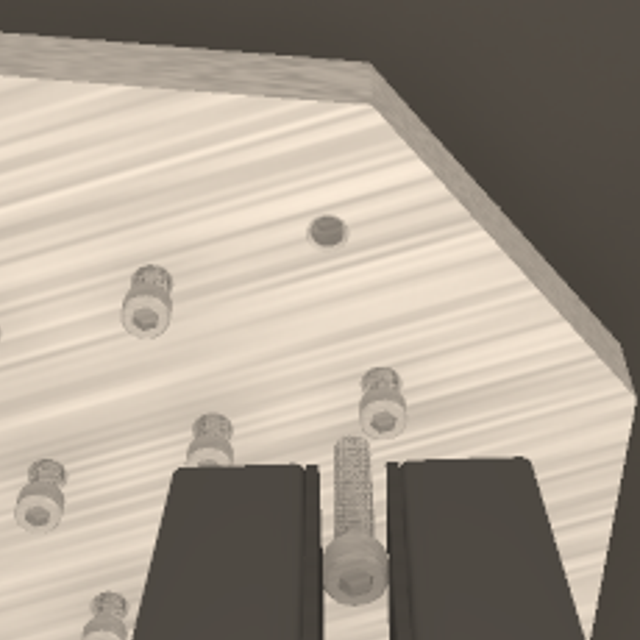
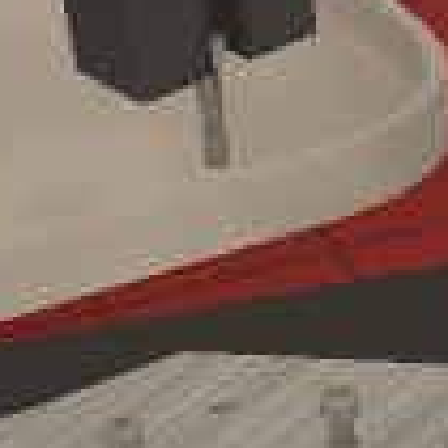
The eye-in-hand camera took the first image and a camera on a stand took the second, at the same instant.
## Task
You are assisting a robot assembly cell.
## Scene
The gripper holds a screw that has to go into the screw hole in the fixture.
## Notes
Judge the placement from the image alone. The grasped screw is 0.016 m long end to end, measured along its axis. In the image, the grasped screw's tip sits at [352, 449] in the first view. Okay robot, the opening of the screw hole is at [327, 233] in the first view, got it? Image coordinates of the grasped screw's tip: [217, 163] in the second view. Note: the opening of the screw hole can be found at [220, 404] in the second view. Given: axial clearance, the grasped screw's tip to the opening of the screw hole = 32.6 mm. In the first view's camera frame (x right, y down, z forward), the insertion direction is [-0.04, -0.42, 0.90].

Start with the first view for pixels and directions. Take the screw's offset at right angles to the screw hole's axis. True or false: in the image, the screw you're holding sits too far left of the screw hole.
False

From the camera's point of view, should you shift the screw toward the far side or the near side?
The near side

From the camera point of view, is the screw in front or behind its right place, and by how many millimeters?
Behind, 2.3 mm
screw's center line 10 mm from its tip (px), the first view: [354, 527]
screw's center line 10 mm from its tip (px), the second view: [208, 86]
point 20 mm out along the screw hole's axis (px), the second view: [204, 257]
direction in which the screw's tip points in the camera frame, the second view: [0.11, 0.92, 0.37]
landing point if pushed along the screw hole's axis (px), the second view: [244, 406]
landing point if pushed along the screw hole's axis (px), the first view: [347, 254]
